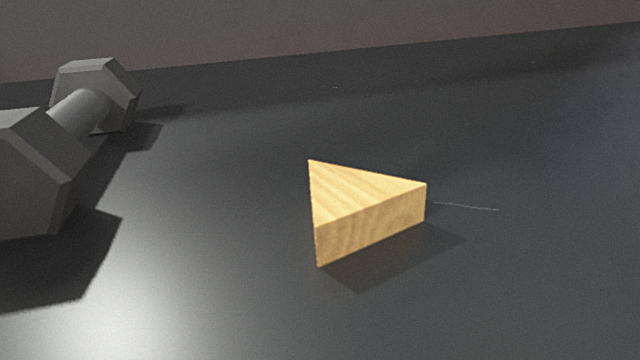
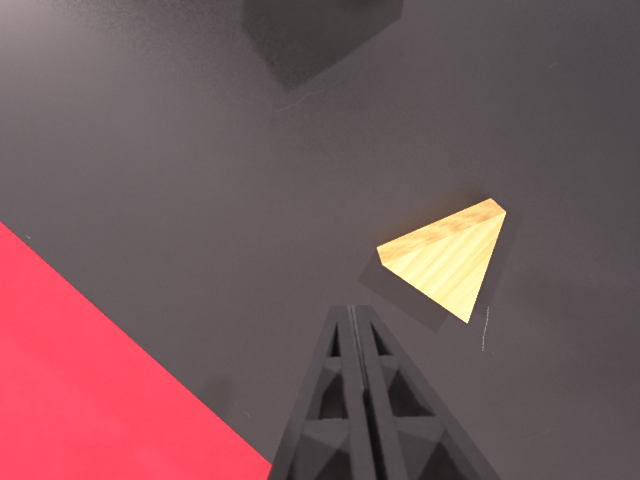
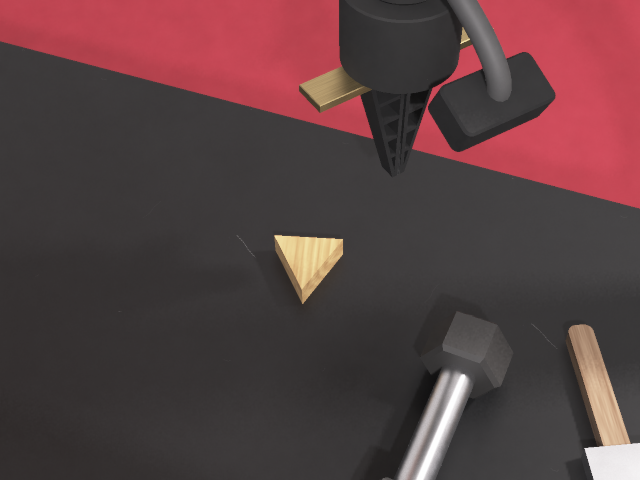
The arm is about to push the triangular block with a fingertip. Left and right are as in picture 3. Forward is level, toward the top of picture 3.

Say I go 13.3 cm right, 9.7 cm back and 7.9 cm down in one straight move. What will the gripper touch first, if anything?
Nothing
